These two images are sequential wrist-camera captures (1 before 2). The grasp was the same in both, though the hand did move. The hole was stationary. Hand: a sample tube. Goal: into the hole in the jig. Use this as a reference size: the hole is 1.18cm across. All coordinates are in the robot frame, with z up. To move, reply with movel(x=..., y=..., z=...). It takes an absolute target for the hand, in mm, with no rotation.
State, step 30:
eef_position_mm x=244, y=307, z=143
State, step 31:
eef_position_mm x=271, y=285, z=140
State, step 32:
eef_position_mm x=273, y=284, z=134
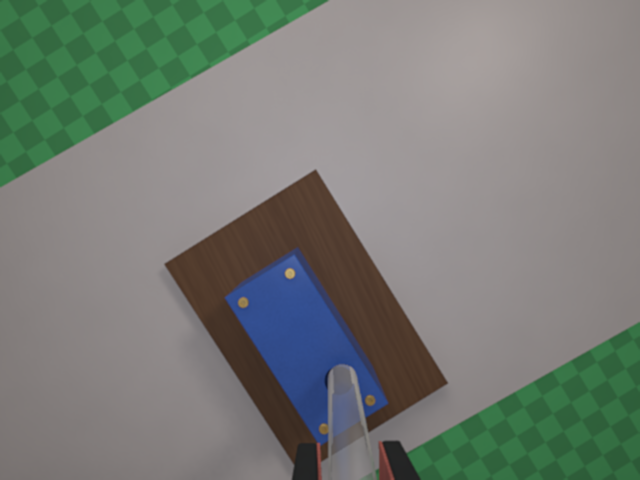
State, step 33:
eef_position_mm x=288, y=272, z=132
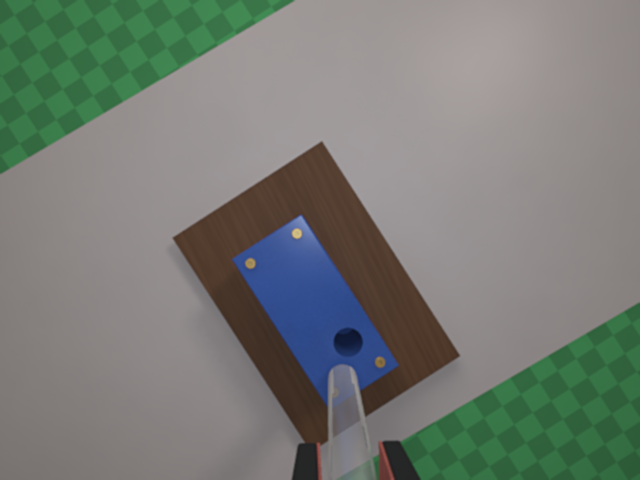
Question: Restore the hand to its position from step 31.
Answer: movel(x=271, y=285, z=140)
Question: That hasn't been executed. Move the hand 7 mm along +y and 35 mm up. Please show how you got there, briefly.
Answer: Now at x=288, y=272, z=132
Move by x=0, y=7, z=35
x: 288 + 0 = 288
y: 272 + 7 = 279
z: 132 + 35 = 167
So: movel(x=288, y=279, z=167)
